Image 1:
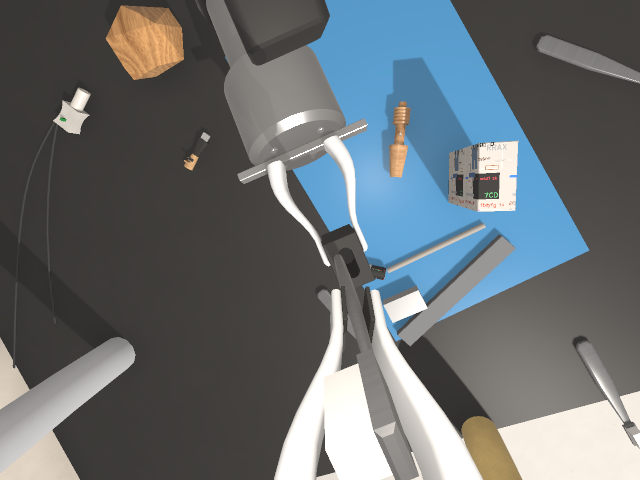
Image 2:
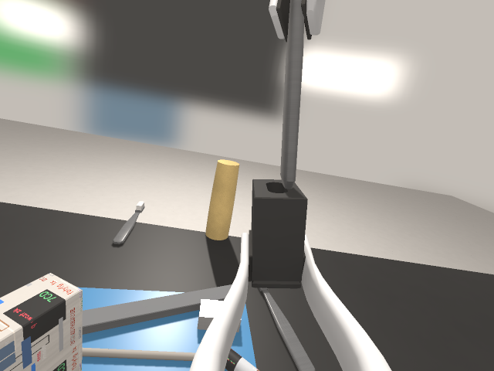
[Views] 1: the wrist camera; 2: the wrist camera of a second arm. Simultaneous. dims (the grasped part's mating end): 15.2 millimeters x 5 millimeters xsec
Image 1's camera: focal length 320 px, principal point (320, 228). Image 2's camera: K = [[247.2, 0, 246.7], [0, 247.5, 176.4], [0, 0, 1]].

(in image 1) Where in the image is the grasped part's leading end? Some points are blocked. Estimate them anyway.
(341, 265)
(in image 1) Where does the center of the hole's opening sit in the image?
(349, 262)
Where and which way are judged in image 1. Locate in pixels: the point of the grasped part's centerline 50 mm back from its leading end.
(349, 294)
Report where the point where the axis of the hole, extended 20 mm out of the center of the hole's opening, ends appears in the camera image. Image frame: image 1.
(352, 272)
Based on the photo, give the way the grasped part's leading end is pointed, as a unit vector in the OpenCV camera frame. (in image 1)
[-0.01, -0.13, 0.99]
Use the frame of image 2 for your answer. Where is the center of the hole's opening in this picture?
(276, 187)
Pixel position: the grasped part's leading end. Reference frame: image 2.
(287, 186)
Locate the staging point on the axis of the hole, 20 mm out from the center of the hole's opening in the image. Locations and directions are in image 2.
(278, 141)
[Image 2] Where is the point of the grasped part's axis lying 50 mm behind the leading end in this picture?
(293, 63)
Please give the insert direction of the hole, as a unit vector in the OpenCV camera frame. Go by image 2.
[-0.02, 0.98, 0.22]
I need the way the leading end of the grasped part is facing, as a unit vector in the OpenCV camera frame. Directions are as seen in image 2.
[-0.02, 0.98, 0.22]
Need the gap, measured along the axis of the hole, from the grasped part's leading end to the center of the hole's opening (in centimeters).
0.07 cm
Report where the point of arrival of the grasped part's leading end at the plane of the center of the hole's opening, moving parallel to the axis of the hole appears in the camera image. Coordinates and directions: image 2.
(286, 187)
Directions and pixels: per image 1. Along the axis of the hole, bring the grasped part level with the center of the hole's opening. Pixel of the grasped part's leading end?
(341, 264)
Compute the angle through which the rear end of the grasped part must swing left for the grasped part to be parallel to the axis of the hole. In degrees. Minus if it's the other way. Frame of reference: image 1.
0
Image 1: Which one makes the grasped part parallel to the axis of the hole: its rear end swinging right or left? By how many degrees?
0 deg
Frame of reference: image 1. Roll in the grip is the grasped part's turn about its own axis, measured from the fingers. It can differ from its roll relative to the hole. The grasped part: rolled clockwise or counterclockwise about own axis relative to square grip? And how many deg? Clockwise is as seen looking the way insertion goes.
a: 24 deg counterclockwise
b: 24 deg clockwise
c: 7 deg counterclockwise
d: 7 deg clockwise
a
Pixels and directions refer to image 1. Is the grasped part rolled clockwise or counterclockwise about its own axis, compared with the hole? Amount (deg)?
0 deg
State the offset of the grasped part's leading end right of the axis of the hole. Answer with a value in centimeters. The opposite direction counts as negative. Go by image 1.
-0.45
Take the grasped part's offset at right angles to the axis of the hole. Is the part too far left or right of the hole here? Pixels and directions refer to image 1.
left
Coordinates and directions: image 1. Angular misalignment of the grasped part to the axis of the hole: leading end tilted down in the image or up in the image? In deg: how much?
0 deg
